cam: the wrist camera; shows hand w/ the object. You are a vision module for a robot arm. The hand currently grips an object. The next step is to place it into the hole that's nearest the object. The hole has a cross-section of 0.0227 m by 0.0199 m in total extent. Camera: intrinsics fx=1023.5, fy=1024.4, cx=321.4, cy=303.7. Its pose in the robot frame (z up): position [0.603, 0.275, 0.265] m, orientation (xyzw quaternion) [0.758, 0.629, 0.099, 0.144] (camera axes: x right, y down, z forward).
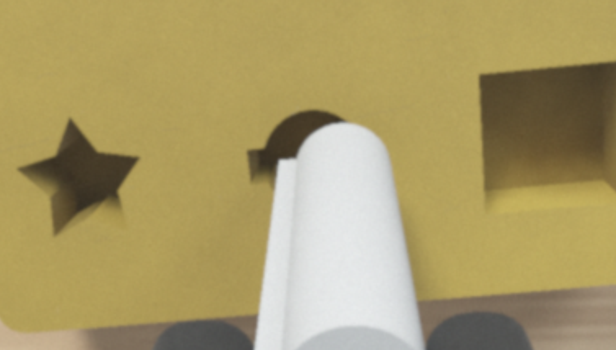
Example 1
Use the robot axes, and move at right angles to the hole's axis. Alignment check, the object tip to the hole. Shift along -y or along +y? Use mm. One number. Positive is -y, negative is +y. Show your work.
Move right ≈ -5.7 mm, along [0.19, 0.98, 0.00]
Move down in the image ≈ 0.6 mm, along [0.98, -0.19, 0.00]
y: -5.7 × 0.98 + 0.6 × -0.19 = -5.7 mm
Answer: 5.7
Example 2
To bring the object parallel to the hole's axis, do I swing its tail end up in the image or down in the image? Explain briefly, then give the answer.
Leading end at [343, 170]
50 mm back along its center line: [348, 284]
If it were straight, that would be at [338, 250]
The difference has a component of 34.5 px down in the image
At about 6.91 px/mm, that's 34.5 / 6.91 = 5.0 mm
Its tail end leans asin(5.0 / 50) = 6° that way, so its leading end points up in the image
Answer: Up
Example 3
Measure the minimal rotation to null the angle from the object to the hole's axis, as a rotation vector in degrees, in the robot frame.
[0, -6, 0]
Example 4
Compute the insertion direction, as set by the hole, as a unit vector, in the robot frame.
[0.00, 0.00, -1.00]
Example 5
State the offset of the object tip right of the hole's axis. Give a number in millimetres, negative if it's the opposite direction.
5.7
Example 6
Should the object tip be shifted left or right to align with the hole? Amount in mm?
5.7 mm left
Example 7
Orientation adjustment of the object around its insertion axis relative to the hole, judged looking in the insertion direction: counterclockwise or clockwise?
counterclockwise
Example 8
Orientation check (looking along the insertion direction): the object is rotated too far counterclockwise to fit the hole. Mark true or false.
False
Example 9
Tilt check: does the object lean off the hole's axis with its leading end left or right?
Left
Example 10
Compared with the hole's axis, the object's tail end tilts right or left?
Right
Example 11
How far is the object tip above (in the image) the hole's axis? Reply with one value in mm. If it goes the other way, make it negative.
0.6
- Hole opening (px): [314, 161]
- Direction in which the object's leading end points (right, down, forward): [0.00, -0.43, 0.90]
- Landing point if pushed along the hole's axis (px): [343, 158]
